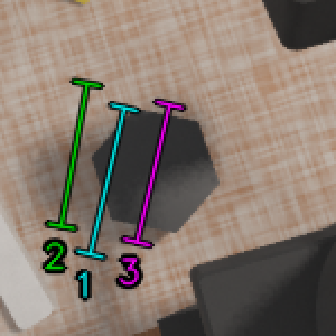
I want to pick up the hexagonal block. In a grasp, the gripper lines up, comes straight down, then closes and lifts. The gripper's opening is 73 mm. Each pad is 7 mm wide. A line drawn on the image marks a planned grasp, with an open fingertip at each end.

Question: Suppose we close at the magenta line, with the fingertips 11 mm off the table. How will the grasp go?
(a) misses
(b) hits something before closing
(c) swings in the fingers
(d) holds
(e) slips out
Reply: d
